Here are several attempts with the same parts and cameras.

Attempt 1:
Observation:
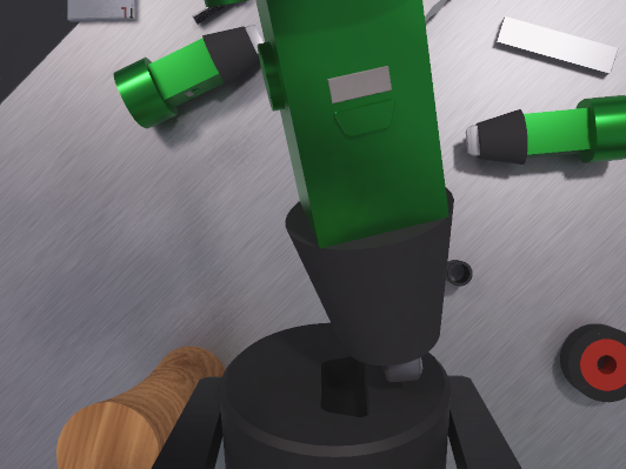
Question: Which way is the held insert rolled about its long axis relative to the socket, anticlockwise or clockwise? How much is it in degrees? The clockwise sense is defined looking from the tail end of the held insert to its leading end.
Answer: 10° anticlockwise
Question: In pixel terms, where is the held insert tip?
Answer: [394, 359]
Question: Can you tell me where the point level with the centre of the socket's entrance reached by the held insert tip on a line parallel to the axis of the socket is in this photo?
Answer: [393, 385]

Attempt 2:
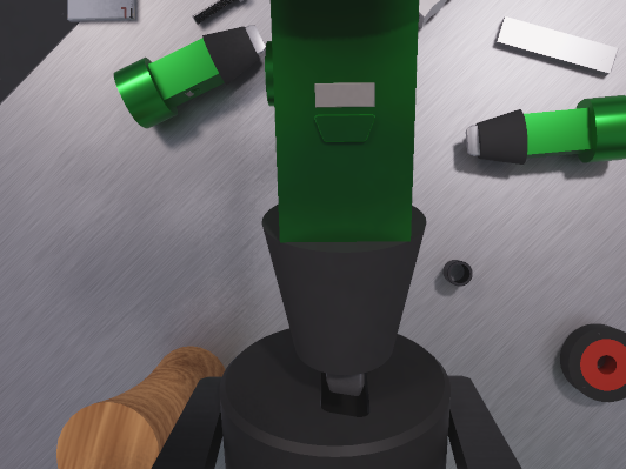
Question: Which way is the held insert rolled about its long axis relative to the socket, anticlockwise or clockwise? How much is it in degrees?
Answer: 0°
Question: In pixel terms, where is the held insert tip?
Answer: [344, 373]
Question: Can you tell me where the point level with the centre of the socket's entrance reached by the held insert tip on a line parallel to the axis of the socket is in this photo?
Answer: [344, 384]

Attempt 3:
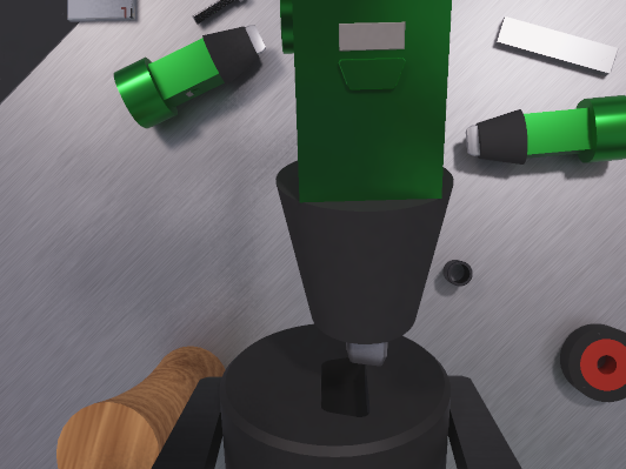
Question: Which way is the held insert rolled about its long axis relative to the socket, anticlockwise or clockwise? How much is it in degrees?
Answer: 2° anticlockwise
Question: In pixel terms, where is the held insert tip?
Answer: [363, 342]
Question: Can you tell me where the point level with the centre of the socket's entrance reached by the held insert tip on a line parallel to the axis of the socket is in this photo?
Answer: [362, 396]

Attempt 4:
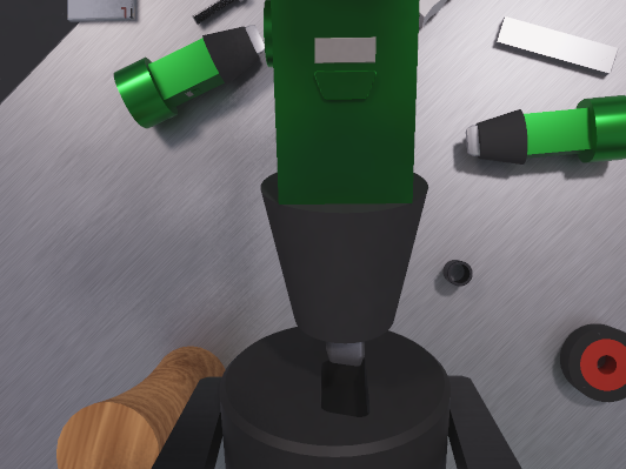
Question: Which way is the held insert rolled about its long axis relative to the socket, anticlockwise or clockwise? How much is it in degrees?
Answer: 0°
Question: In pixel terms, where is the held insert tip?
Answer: [344, 344]
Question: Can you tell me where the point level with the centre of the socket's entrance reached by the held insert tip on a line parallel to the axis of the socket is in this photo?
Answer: [344, 384]

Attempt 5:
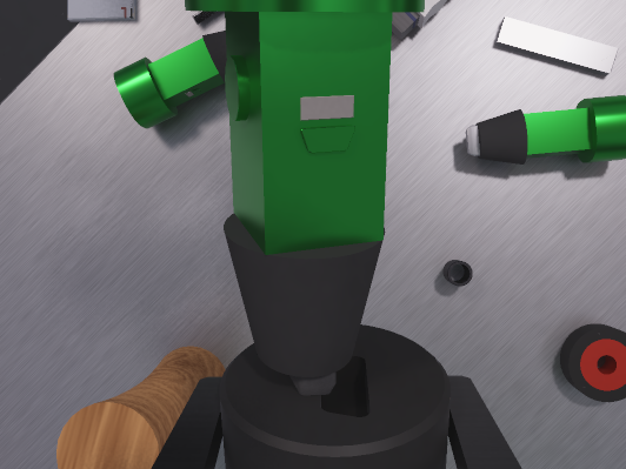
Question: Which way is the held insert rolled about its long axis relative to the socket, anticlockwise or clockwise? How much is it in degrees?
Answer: 21° anticlockwise
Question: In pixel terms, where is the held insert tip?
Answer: [304, 375]
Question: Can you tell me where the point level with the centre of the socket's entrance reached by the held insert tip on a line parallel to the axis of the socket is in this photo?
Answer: [304, 376]

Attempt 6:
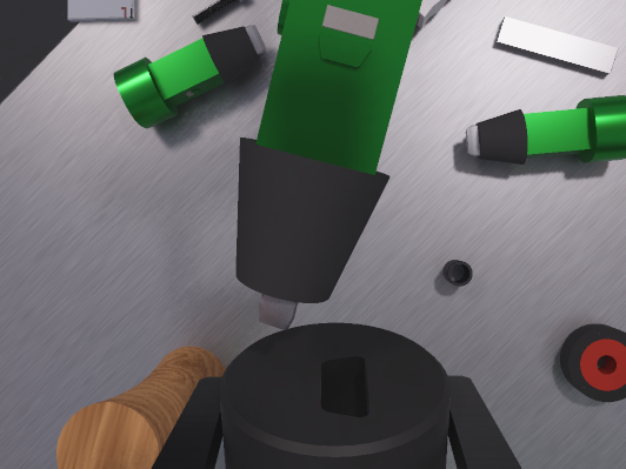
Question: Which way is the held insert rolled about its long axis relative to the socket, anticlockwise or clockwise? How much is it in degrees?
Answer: 0°
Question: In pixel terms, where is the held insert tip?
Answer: [275, 315]
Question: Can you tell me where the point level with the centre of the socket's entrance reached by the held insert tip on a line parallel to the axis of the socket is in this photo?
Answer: [277, 372]
